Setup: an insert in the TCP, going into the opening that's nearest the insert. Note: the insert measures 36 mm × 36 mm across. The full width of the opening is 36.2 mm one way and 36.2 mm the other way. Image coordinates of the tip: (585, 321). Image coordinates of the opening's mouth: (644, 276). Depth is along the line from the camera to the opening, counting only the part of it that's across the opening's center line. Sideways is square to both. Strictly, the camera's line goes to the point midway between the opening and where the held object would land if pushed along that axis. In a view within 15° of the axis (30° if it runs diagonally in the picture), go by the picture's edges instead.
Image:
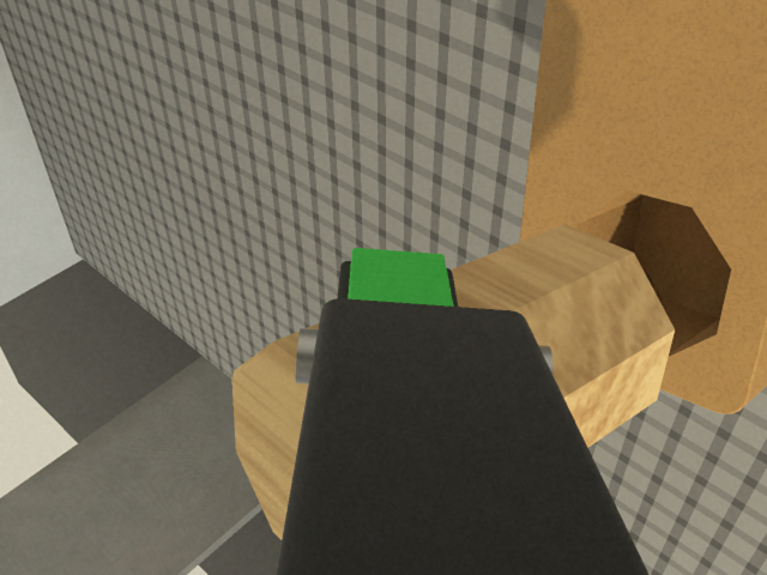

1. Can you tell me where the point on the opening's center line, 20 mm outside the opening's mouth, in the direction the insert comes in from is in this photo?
(597, 302)

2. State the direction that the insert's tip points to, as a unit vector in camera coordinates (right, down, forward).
[0.75, -0.29, 0.60]

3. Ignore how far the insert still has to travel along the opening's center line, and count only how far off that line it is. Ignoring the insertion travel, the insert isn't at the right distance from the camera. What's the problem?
It's too close to the camera.

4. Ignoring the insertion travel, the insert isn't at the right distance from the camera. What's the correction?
Move it farther from the camera.

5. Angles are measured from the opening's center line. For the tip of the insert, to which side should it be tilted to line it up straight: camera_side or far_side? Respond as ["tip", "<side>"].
["tip", "far_side"]

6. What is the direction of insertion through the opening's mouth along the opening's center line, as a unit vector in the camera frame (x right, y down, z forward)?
[0.69, -0.27, 0.67]

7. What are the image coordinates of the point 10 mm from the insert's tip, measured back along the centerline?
(553, 338)

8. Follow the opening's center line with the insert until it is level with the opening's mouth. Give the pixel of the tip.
(665, 275)

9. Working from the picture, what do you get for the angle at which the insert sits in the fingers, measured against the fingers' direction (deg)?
48°

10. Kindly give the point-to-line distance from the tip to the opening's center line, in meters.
0.0051 m
